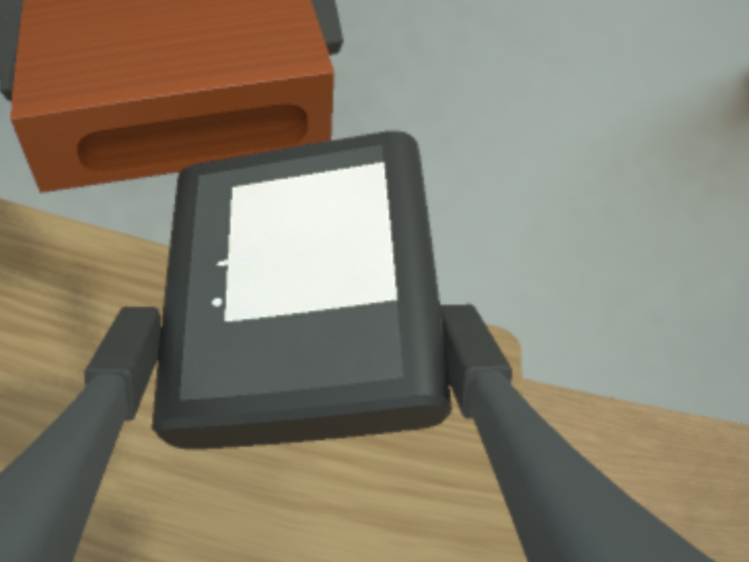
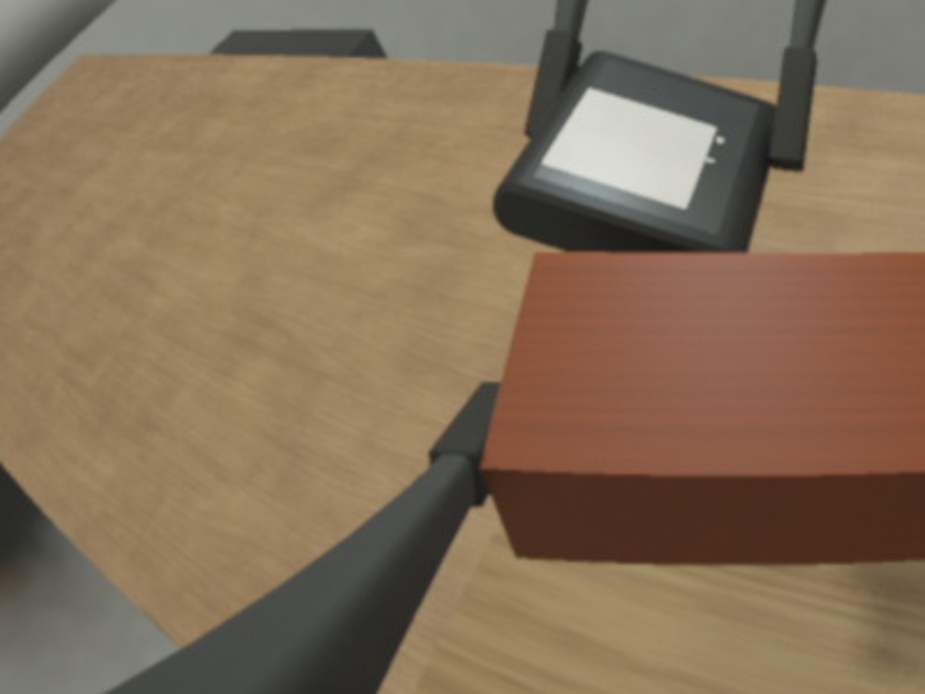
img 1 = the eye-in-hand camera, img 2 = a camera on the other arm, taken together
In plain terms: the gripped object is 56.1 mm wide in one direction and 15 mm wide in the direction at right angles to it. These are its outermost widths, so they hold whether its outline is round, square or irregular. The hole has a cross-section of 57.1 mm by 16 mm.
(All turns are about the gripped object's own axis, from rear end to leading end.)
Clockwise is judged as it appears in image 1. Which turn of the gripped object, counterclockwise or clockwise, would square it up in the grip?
Clockwise
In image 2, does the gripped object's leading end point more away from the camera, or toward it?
Toward
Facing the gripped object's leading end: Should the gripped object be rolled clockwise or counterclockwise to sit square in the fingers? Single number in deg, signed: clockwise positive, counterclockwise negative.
-14.0
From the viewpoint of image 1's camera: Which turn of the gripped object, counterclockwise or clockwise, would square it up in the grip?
Clockwise
